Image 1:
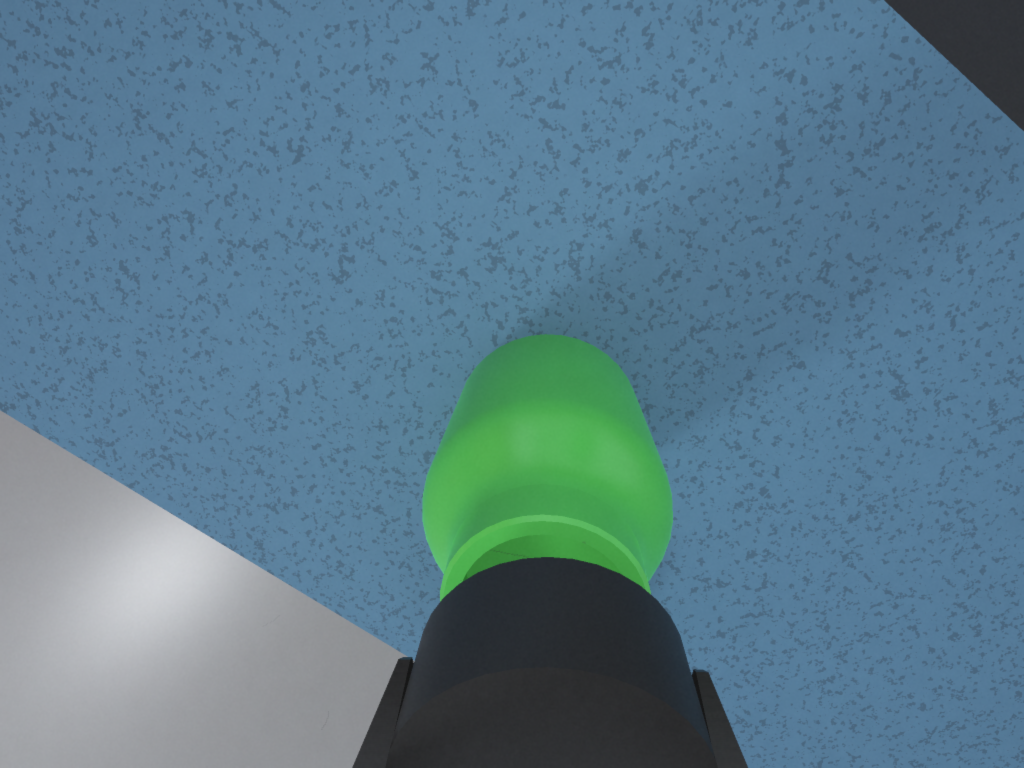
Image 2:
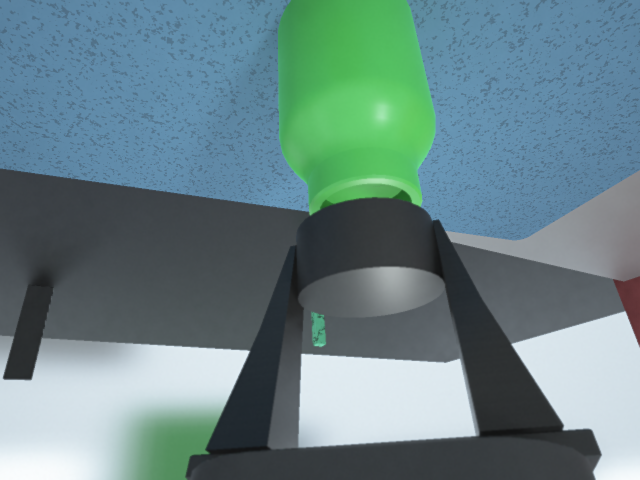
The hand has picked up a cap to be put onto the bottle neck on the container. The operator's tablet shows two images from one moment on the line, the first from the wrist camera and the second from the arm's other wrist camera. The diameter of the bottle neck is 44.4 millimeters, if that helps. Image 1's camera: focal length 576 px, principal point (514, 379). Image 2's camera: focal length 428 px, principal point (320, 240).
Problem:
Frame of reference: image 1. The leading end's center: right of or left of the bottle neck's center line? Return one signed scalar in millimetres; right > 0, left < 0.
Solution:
1

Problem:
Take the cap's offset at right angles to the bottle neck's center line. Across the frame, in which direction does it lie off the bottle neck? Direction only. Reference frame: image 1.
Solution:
right

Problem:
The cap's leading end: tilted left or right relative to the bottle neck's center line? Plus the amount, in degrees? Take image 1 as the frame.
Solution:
0.0°

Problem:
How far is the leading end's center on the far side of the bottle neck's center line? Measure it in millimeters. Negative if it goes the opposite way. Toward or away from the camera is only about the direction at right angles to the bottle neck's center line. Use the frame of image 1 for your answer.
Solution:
3

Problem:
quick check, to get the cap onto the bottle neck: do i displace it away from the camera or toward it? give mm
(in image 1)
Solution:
toward the camera, 3 mm
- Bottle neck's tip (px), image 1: (544, 609)
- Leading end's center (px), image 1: (550, 668)
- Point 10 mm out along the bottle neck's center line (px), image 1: (544, 646)
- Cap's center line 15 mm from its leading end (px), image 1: (550, 740)
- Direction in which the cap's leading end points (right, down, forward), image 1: [0.06, -0.32, 0.94]
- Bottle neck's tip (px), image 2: (365, 209)
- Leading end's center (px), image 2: (363, 233)
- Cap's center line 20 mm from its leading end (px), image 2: (369, 283)
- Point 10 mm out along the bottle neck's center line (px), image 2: (368, 232)
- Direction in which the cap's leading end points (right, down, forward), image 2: [-0.05, -0.89, 0.45]
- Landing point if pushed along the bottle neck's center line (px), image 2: (360, 206)
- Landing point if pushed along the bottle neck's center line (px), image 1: (550, 622)

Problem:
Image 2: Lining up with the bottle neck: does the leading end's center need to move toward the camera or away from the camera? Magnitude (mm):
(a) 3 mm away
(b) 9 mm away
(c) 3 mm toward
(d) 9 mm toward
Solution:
a

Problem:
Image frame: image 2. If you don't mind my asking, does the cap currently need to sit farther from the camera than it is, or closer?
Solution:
farther
